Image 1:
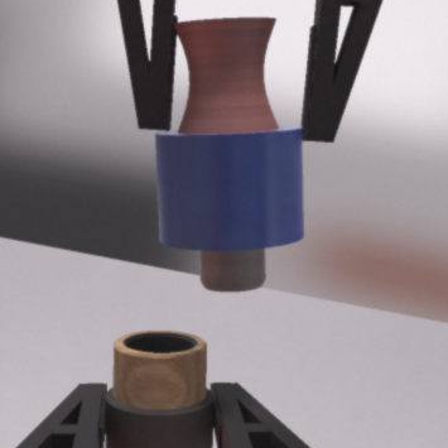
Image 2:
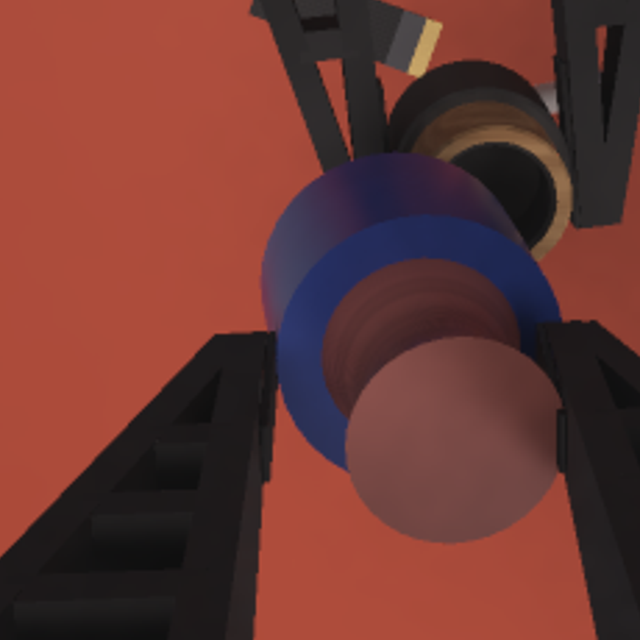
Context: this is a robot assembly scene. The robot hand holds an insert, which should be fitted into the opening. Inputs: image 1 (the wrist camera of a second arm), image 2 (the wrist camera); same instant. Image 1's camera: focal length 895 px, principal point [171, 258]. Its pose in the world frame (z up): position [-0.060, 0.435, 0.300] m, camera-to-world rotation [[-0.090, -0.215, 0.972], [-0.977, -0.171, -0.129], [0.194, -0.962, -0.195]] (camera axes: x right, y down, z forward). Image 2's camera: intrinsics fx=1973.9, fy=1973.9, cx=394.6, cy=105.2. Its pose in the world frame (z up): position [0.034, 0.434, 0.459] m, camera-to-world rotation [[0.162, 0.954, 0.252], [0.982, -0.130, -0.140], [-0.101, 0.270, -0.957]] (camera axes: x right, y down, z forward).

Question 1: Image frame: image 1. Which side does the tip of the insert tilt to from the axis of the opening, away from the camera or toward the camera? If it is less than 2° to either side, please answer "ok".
ok
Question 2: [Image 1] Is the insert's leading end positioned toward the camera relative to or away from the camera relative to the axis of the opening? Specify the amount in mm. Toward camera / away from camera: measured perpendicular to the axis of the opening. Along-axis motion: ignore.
Away, 0.5 mm
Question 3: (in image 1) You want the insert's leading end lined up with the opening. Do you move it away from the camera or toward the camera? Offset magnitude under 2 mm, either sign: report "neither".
neither
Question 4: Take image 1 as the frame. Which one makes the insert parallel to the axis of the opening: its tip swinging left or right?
Left
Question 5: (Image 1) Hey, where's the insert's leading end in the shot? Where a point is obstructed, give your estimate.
[233, 285]
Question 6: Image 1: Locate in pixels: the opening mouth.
[160, 342]
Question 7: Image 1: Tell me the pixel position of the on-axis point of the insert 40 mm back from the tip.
[226, 65]
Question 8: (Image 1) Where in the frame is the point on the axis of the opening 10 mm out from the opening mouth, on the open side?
[160, 290]
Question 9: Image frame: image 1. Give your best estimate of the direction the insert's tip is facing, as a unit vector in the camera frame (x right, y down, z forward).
[0.04, 0.98, 0.19]
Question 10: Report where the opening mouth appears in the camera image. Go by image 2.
[493, 202]
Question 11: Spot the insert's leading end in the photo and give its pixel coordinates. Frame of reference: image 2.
[380, 248]
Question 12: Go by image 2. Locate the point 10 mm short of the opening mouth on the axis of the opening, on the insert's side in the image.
[506, 232]
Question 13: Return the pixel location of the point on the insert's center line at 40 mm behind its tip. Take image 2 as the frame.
[441, 403]
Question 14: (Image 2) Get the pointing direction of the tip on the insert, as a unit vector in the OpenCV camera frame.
[-0.14, -0.26, 0.96]
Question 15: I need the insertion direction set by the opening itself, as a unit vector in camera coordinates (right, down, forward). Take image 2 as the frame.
[-0.08, -0.27, 0.96]
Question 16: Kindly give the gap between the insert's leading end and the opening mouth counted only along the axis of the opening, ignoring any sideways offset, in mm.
11.1 mm
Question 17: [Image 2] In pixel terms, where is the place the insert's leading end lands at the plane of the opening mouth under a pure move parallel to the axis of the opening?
[372, 214]
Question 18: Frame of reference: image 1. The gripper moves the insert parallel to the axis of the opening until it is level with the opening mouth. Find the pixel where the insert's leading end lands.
[231, 343]
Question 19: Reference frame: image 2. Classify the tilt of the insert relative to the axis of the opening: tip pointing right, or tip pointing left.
Left
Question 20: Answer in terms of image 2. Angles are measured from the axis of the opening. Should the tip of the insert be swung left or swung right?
It should be swung right.
